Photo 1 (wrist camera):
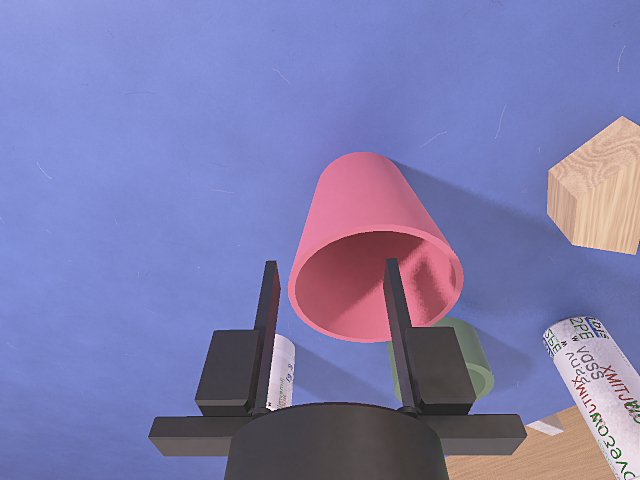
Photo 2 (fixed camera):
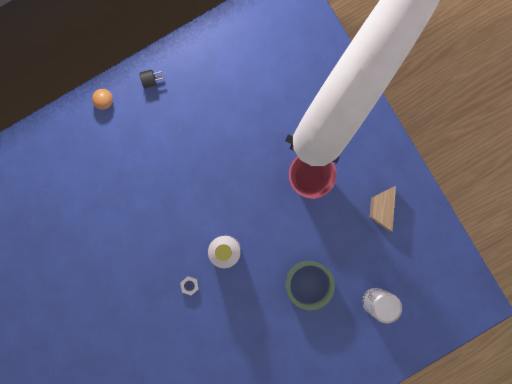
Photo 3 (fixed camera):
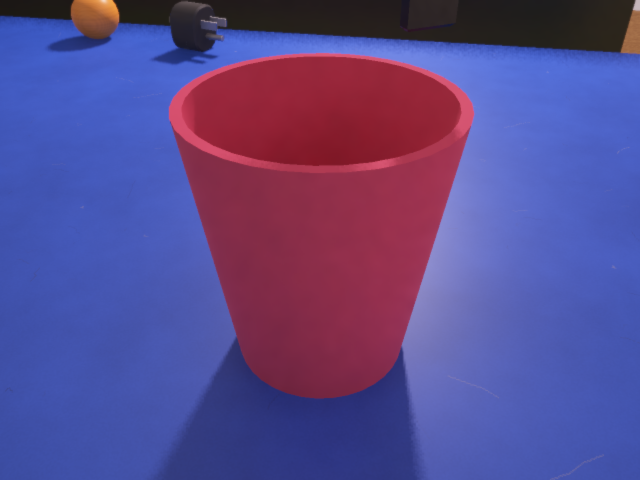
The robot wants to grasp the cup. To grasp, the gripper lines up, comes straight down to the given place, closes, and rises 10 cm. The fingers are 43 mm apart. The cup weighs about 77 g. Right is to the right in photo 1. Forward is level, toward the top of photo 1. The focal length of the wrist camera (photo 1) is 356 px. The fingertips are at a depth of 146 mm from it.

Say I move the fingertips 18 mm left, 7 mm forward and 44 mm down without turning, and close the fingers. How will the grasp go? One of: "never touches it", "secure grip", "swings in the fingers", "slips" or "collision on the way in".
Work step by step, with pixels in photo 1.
Open fingertips: (250, 199) and (337, 197)
Their height above the table: 67 mm
Way in: a finger hits the cup at (346, 236).
Answer: collision on the way in
